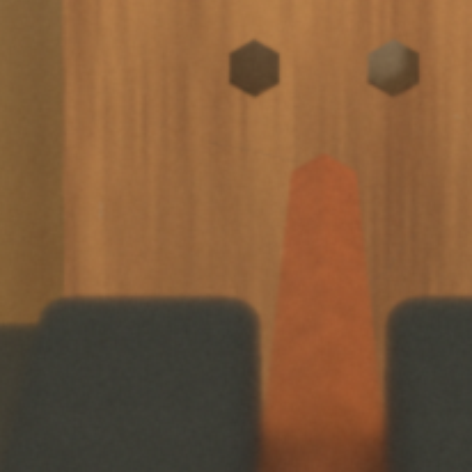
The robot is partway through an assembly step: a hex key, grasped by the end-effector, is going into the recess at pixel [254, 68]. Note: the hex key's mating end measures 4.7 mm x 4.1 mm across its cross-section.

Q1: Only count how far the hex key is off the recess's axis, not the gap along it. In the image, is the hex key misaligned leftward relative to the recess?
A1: No

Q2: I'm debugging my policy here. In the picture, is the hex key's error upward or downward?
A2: Downward
